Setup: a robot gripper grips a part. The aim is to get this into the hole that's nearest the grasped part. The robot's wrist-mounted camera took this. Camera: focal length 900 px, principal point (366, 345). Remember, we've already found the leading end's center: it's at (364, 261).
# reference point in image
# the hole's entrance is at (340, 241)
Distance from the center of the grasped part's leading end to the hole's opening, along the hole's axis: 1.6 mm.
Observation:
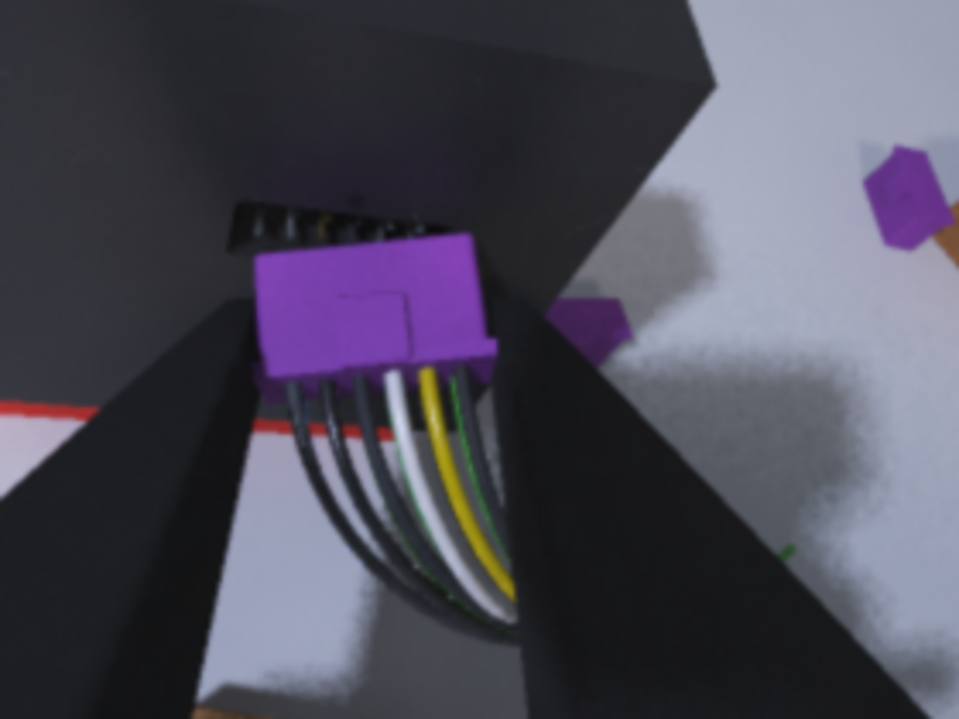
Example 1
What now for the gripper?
Tilt the part's back end 3 degrees left and 11 degrees towards the camera, pivoting on its leading end. Turn it 17 degrees clockwise, as seen from its back end. Move the part 3.1 mm left and 2.5 mm towards the camera. Then guide it straight in.
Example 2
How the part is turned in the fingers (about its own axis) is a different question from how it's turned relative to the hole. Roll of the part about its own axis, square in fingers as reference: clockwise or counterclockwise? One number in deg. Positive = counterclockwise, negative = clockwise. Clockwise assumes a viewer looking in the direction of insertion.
-1
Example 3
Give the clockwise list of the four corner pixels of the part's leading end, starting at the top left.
(252, 254), (473, 231), (467, 268), (265, 288)
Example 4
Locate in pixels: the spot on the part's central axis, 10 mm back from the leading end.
(371, 331)
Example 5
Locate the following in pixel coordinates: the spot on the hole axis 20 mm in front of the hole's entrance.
(345, 373)
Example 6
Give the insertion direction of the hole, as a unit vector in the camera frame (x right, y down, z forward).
[-0.04, -0.86, 0.52]
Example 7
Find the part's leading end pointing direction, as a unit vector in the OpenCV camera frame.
[-0.09, -0.93, 0.35]
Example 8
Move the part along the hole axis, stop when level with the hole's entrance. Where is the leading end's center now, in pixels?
(364, 251)
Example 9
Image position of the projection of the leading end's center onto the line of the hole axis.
(340, 251)
